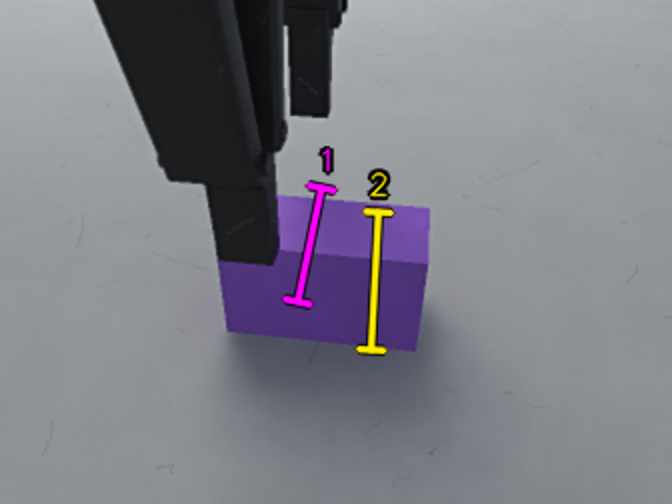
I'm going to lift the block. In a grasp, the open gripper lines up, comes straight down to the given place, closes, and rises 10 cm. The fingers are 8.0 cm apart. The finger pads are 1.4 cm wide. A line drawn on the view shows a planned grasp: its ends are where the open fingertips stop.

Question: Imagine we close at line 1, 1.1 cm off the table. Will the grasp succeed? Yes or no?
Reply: No
